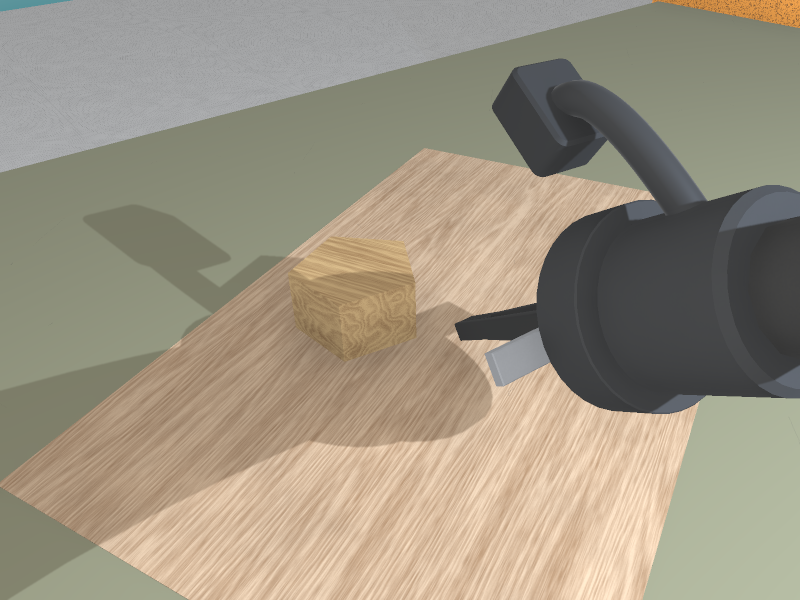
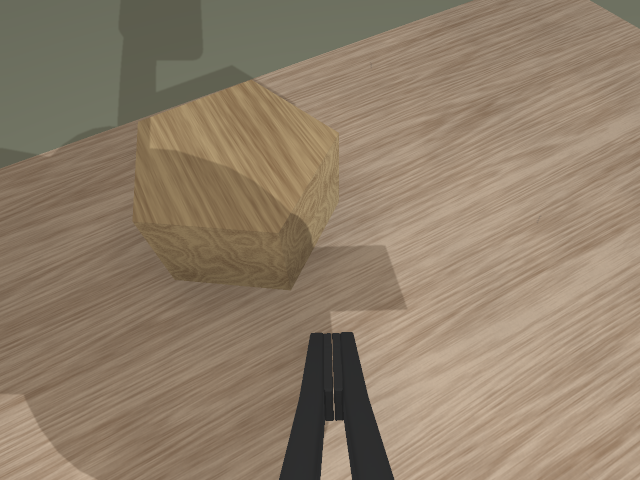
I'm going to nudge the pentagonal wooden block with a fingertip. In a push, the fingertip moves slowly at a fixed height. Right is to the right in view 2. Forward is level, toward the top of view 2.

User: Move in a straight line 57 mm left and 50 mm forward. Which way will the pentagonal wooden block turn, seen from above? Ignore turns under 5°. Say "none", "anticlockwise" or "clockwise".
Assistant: clockwise
